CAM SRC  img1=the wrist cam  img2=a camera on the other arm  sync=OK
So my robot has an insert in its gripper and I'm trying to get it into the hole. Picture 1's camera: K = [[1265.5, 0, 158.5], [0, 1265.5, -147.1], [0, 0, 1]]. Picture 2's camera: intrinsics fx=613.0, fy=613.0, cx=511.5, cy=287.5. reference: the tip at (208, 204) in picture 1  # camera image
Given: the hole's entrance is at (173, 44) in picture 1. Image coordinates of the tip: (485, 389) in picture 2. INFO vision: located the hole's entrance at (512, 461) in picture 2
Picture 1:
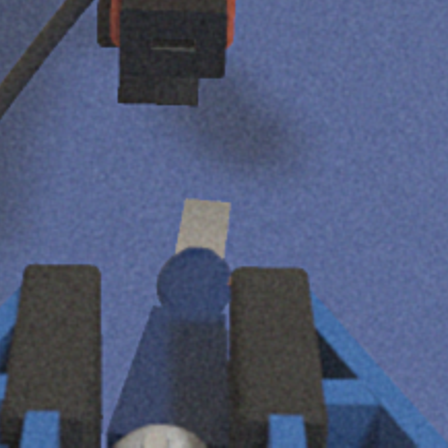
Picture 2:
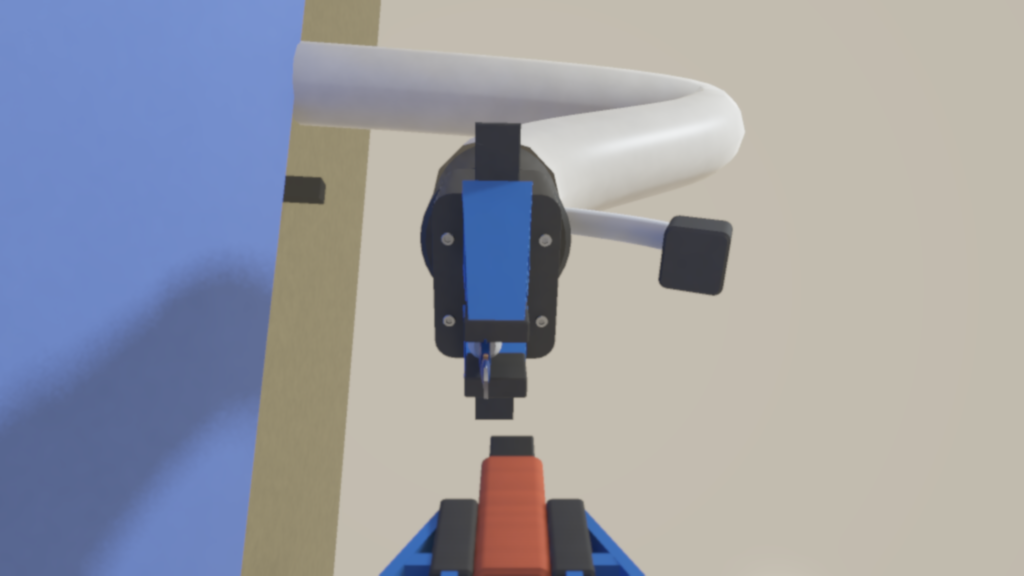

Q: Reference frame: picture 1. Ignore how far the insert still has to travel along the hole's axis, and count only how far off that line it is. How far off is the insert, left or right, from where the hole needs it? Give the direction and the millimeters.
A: 4 mm right

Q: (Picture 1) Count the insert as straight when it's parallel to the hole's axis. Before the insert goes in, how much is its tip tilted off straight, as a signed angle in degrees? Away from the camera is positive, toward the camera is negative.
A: -3°

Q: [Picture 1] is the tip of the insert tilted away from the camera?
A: no

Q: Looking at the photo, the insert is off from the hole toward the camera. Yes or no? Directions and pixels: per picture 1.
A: No

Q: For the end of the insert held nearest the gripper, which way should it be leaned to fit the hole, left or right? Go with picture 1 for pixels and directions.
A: right

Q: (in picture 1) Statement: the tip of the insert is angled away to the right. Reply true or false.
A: true

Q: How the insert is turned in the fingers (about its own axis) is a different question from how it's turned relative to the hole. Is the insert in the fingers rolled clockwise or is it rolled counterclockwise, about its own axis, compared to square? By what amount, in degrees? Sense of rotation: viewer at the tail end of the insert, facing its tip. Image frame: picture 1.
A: 0°
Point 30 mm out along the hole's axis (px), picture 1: (172, 188)
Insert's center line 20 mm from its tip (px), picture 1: (185, 339)
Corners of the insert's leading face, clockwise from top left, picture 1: (185, 198), (230, 202), (230, 209), (185, 205)
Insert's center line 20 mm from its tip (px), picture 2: (485, 361)
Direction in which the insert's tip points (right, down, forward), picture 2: [0.05, 0.24, -0.97]
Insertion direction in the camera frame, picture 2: [0.00, 0.36, -0.93]
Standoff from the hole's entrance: 23 mm
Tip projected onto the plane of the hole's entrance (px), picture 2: (481, 445)
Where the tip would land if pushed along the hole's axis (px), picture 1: (203, 90)

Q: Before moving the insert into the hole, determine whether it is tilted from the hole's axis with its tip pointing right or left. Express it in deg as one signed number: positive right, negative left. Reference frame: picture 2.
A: 3

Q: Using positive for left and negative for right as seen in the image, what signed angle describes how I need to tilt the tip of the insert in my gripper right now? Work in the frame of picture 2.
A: 3°
